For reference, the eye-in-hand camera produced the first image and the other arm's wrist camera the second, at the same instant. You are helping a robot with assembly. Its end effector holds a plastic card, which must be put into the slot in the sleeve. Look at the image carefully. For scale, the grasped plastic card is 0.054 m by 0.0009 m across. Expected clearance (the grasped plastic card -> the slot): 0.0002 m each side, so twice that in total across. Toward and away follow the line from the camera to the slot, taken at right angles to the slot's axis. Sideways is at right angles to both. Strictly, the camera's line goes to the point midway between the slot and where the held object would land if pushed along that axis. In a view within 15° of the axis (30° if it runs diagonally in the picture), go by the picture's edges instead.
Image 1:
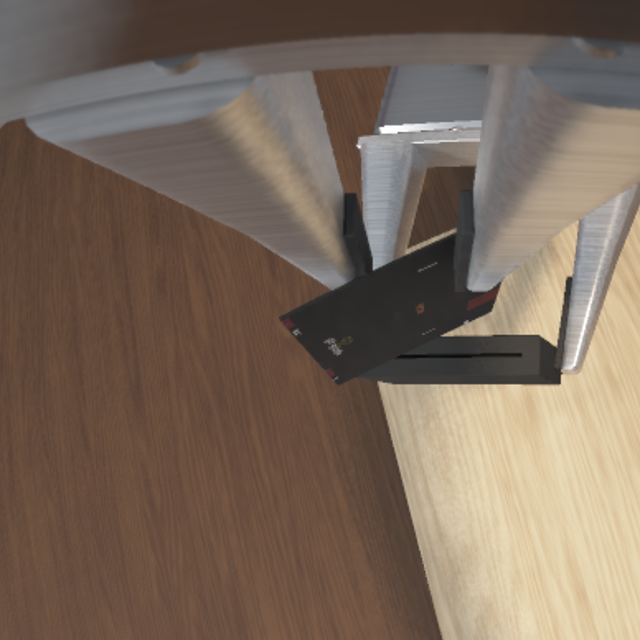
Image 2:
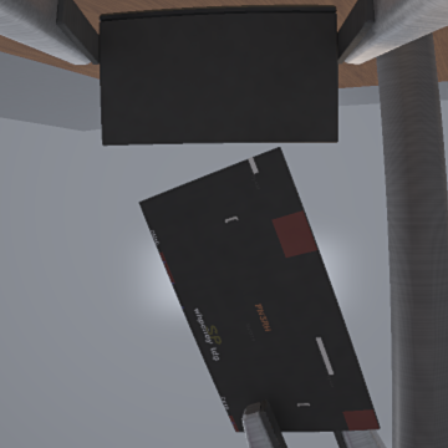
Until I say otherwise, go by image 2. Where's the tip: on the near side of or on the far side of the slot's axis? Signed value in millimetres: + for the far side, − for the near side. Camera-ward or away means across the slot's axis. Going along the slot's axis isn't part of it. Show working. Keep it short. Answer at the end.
Image 2: tip at (201, 176), slot at (219, 141)
Image 1: tip at (414, 346), slot at (440, 355)
Let g be the gap along the axis, d the offset away from image 2's camera, and s the offset to the right in image 2
s ≈ -5.3 mm
In image 2 it looks 9.8 mm out along the axis: 1.0 g - 0.07 d = 9.8
In image 1 it looks -0.2 mm across the axis (down is positive): 0.98 d - 0.19 s = -0.2
Solving: g = 9.7 mm, d = -1.2 mm
Answer: -1.2
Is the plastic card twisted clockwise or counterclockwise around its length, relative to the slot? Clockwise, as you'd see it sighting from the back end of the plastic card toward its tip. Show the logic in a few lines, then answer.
Across its tip, its midline runs from (142, 200) to (275, 148)
Matched to the slot, that would run from (121, 208) to (286, 144)
So it's rolled about 29° counterclockwise
Answer: counterclockwise
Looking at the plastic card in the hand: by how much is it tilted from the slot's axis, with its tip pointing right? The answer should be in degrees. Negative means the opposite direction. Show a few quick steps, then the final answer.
Tip at (201, 176)
50 mm back along its center line: (263, 334)
If it were straight, that would be at (206, 338)
The difference has a component of 56.5 px right
At about 3.3 px/mm, that's 56.5 / 3.3 = 17.1 mm
Its back end leans asin(17.1 / 50) = 20° that way, so its tip points left
Answer: -20
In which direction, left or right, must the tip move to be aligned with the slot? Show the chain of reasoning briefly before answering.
Tip at (201, 176), slot at (219, 141)
Gap along the axis ≈ 9.7 mm
Pushed straight in, it lands at (200, 142)
Its miss has a component of 18.9 px left
Scale that way ≈ 3.54 px/mm
Offset = 18.9 / 3.54 = 5.3 mm
Answer: right
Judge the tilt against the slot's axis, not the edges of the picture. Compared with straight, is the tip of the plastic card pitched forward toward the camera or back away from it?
The tip is pitched back away from the camera.
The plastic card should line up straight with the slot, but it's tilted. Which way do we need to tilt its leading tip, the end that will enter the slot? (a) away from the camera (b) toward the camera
b
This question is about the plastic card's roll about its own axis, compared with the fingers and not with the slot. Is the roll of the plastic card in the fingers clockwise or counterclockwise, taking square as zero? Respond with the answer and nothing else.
counterclockwise
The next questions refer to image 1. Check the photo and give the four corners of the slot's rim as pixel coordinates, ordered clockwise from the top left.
(368, 355), (519, 353), (518, 357), (368, 359)
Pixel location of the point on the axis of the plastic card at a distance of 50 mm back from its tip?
(410, 305)
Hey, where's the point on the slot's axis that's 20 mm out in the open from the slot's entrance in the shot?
(417, 348)
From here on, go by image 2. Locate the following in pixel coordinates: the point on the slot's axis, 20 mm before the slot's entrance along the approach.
(220, 210)
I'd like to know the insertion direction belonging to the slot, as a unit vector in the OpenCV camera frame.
[-0.02, -0.98, -0.20]
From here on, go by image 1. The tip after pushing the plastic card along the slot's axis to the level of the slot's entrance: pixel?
(426, 350)
